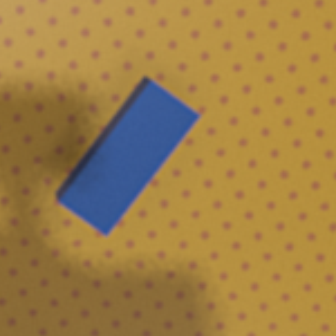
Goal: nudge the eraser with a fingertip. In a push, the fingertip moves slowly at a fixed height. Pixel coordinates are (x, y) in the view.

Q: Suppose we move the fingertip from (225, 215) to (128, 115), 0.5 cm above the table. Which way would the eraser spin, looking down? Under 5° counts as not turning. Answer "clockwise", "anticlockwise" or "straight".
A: anticlockwise
